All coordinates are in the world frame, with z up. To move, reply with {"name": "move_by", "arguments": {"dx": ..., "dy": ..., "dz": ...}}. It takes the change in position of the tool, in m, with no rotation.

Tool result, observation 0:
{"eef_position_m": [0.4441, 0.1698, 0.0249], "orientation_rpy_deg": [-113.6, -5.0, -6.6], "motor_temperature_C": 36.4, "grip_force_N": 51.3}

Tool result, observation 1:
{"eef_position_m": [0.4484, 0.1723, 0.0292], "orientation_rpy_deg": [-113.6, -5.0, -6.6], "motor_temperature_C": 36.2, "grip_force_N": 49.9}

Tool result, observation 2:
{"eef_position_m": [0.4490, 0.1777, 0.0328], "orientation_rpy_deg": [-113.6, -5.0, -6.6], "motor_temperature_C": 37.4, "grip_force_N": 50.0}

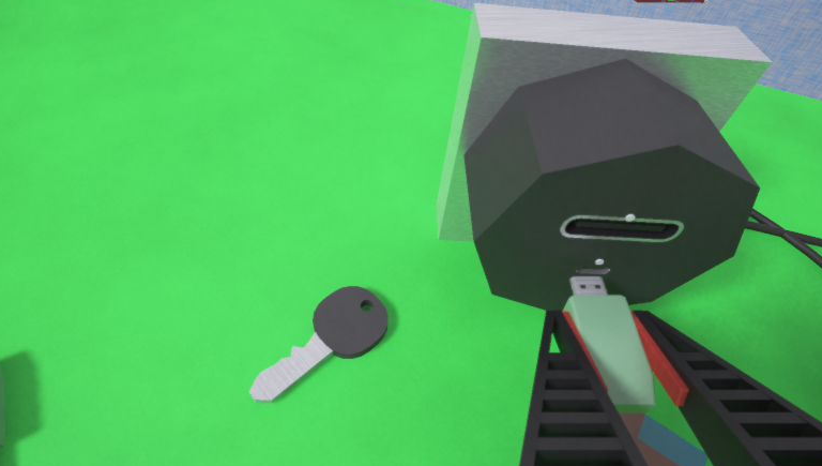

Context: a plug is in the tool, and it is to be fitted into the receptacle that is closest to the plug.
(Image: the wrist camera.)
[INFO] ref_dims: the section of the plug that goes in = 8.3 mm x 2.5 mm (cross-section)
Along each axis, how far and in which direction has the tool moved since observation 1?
[0.0006, 0.0054, 0.0036]
